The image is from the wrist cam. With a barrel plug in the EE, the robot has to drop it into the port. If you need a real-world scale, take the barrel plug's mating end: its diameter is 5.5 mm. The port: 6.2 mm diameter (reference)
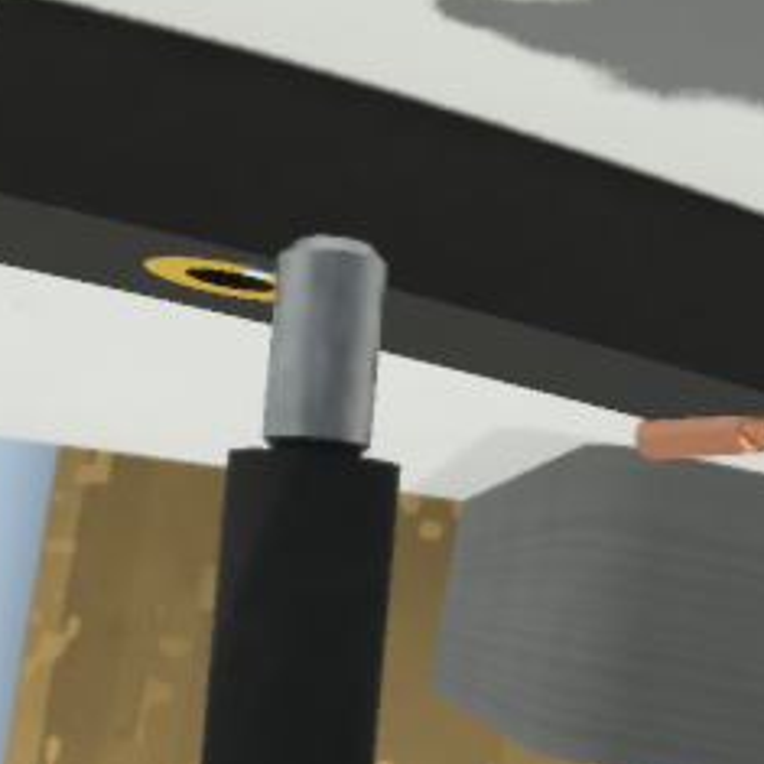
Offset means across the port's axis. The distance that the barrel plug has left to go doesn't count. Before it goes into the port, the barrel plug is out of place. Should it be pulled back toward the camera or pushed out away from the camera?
Pushed out

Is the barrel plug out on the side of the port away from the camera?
No

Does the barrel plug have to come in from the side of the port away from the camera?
No

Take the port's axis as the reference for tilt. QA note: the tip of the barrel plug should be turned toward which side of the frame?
Right

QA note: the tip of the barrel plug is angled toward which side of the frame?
Left

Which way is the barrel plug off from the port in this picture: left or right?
right

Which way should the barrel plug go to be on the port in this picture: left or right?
left
